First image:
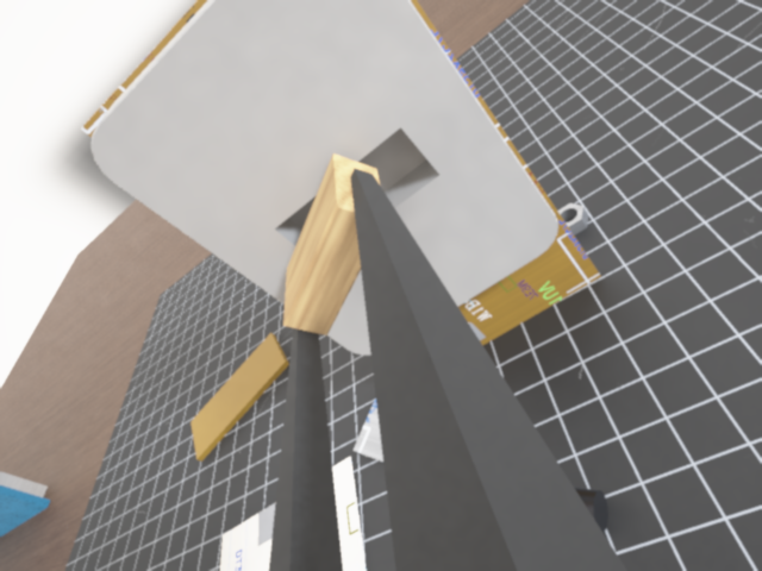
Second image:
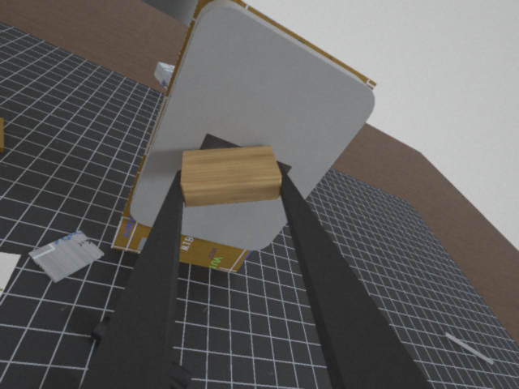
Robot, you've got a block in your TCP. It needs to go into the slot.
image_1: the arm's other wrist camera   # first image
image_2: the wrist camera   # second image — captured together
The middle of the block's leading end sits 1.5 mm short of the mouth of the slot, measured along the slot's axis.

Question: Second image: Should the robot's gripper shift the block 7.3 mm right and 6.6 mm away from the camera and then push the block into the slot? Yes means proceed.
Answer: No. Twist the block 28° clockwise, as seen from its rear end. Then make that move, and push it straight in.
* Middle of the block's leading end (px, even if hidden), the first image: [328, 220]
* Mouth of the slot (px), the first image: [355, 202]
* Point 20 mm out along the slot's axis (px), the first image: [362, 240]
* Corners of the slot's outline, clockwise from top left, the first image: [274, 229], [400, 127], [439, 174], [318, 264]
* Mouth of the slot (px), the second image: [243, 165]
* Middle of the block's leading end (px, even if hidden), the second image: [228, 158]
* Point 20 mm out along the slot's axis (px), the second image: [247, 189]
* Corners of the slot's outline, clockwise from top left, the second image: [206, 133], [292, 166], [274, 192], [191, 164]
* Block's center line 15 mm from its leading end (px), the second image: [230, 175]
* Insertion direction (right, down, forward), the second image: [-0.14, -0.64, 0.76]
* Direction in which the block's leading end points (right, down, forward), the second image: [-0.15, -0.62, 0.77]
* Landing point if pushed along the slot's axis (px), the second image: [228, 157]
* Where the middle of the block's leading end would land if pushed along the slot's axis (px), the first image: [328, 217]
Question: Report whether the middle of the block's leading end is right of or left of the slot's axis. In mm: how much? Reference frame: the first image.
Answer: 8.8 mm left
